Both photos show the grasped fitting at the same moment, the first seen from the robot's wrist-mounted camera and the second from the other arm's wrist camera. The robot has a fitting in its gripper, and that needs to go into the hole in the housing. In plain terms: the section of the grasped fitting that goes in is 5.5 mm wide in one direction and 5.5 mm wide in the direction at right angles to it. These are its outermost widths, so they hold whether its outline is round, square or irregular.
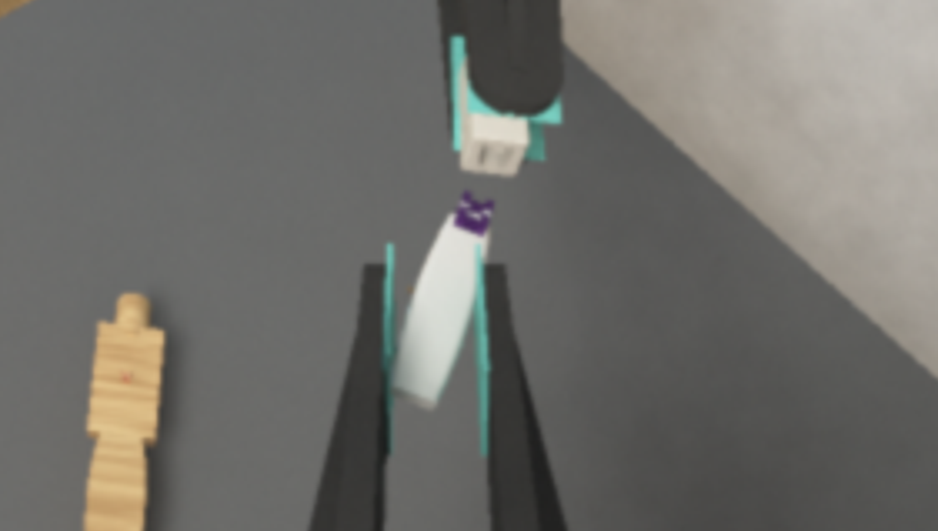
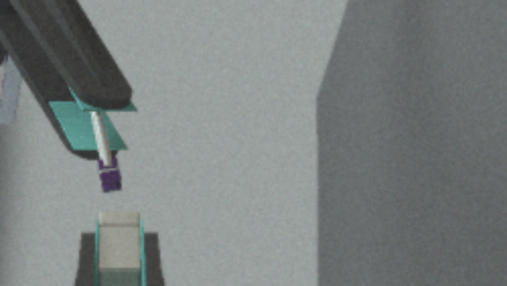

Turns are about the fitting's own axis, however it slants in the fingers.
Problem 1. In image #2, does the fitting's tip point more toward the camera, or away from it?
Toward

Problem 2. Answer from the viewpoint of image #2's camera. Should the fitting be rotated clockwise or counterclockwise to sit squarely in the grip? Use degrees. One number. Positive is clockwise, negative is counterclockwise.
17.2
